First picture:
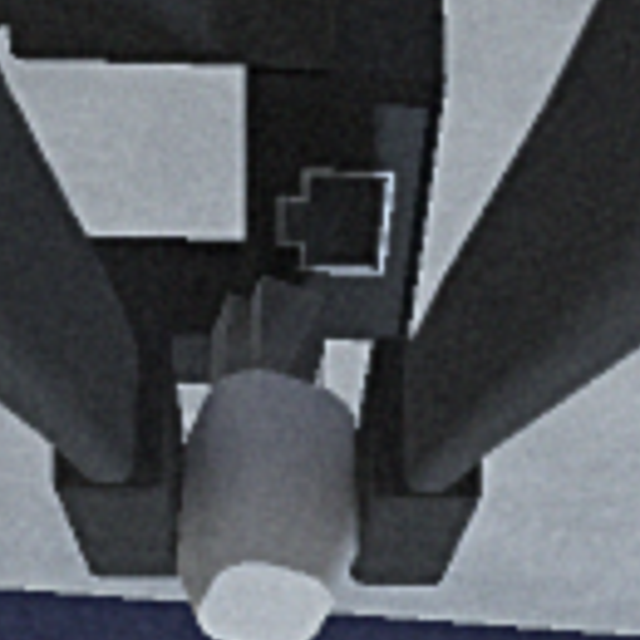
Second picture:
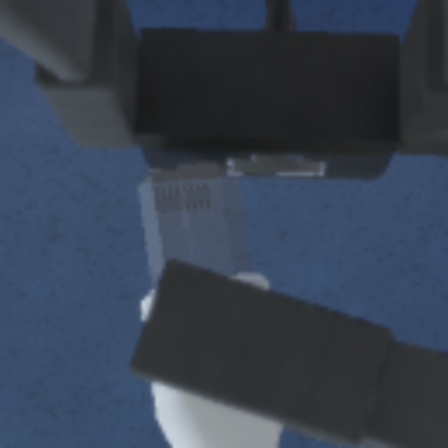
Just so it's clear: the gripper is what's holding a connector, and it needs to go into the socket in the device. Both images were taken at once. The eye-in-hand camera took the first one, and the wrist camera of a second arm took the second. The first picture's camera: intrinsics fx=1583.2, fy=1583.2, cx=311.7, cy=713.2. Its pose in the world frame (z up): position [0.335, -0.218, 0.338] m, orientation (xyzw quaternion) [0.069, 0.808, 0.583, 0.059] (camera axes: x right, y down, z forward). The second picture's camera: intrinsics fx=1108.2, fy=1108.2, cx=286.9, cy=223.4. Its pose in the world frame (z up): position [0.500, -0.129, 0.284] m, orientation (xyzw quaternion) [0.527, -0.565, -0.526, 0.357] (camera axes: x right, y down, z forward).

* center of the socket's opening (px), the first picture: [344, 223]
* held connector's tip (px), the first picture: [272, 327]
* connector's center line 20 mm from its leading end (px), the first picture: [268, 470]
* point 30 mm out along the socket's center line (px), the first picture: [345, 490]
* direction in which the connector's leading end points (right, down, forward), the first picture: [0.01, -0.81, 0.59]
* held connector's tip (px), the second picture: [186, 174]
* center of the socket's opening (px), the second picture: [276, 167]
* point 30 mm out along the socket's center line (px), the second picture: [271, 387]
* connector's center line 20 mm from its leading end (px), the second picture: [209, 325]
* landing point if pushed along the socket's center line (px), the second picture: [187, 153]
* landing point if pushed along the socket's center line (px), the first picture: [273, 305]

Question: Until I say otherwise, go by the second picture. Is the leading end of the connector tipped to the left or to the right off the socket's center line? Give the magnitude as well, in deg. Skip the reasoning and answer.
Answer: 10° left

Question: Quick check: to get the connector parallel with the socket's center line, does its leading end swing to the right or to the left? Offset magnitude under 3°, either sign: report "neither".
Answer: right

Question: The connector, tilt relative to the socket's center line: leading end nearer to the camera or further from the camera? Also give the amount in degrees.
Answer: 1° further

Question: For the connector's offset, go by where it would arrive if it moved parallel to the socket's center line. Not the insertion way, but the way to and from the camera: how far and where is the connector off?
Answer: 6 mm too close to the camera

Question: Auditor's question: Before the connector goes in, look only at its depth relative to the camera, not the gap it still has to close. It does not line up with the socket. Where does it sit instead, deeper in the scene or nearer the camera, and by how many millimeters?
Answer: Nearer the camera, 6 mm

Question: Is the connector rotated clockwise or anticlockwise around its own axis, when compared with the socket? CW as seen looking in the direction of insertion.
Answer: clockwise

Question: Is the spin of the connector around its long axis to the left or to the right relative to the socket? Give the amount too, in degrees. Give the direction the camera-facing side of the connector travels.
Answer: 20° right
